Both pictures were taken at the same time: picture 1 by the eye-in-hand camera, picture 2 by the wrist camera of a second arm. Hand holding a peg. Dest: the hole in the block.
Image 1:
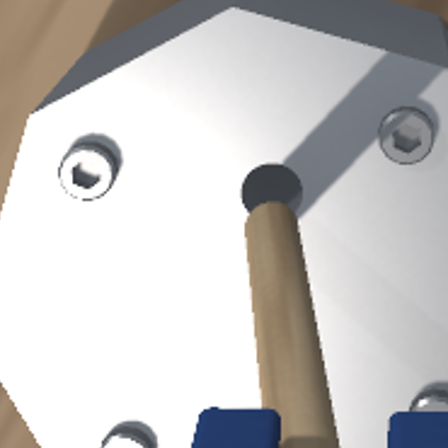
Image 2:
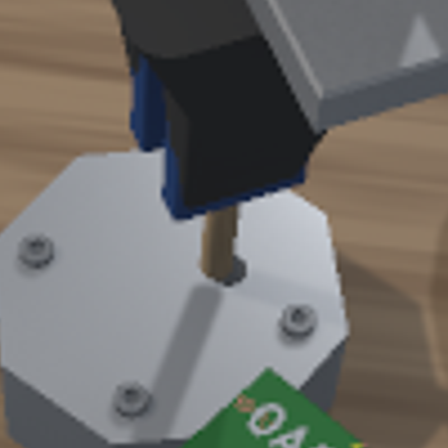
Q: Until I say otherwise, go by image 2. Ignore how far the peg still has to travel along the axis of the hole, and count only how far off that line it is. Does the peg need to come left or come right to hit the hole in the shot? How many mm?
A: Right, 1.9 mm
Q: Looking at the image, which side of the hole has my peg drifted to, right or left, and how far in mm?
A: Left, 1.9 mm
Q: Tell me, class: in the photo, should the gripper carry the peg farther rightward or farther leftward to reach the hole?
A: It should carry it farther rightward.
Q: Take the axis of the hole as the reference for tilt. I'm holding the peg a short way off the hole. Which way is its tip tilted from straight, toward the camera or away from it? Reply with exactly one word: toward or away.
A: away
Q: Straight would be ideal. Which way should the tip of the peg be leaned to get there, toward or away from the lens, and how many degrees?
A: Toward the lens, 9°
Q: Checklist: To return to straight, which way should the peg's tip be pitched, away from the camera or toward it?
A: The tip should be pitched 9° toward the camera.
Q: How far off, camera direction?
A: 1.2 mm too close to the camera.
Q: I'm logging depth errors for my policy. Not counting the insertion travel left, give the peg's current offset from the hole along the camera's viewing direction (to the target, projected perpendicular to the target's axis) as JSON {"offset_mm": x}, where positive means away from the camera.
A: {"offset_mm": -1.2}
